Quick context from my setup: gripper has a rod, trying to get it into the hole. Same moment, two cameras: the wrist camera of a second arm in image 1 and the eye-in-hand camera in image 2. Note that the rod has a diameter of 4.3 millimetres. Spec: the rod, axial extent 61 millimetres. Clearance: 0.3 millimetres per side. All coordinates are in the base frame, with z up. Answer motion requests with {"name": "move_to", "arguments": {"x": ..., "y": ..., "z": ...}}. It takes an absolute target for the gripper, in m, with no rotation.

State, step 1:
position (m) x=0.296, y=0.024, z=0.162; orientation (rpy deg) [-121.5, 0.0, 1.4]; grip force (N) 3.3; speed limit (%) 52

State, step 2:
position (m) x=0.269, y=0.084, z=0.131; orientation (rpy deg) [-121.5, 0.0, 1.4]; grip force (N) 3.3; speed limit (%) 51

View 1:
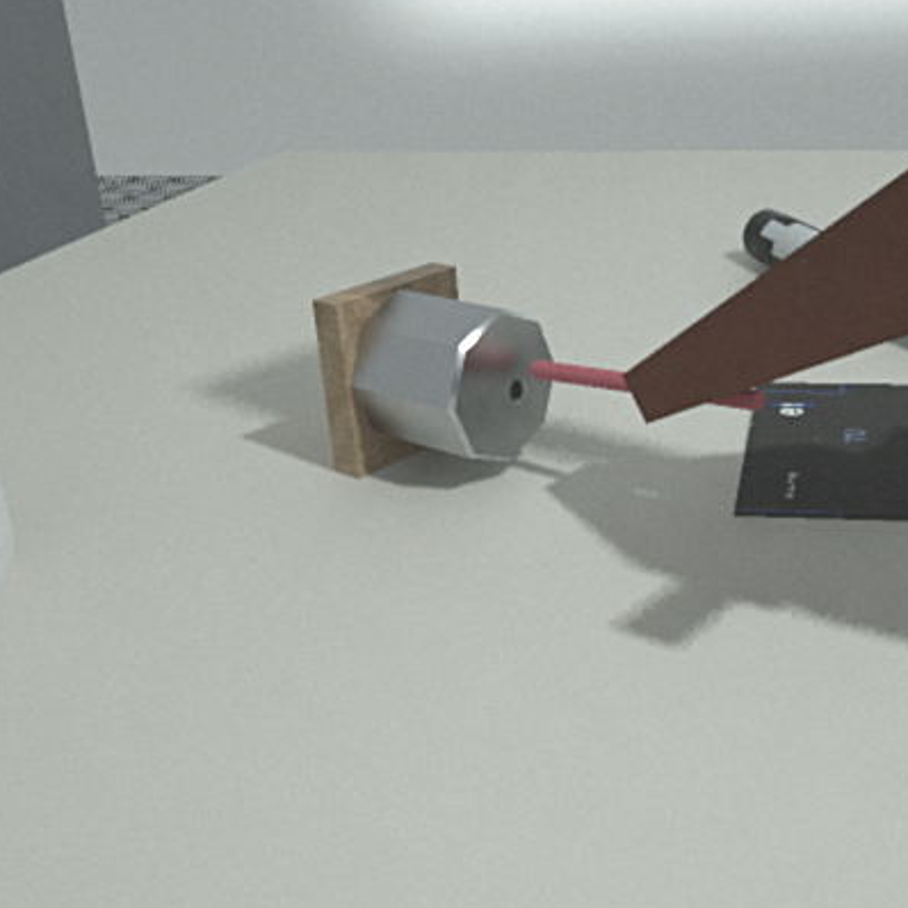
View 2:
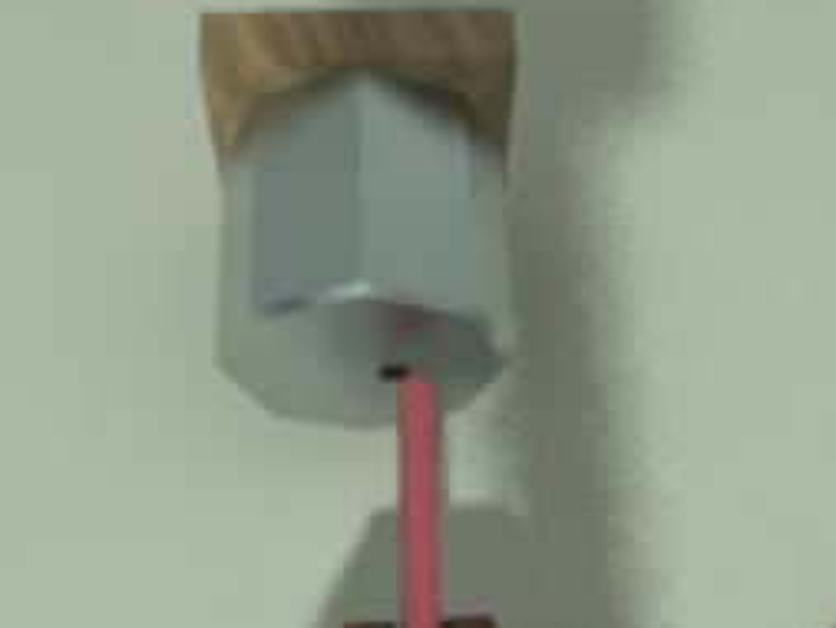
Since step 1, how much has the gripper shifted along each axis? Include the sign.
x=-0.027, y=0.060, z=-0.031
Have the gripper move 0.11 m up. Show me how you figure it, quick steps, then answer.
Now at x=0.269, y=0.084, z=0.131
Move by x=0.000, y=0.000, z=0.110
x: 0.269 + 0.000 = 0.269
y: 0.084 + 0.000 = 0.084
z: 0.131 + 0.110 = 0.241
=> {"name": "move_to", "arguments": {"x": 0.269, "y": 0.084, "z": 0.241}}
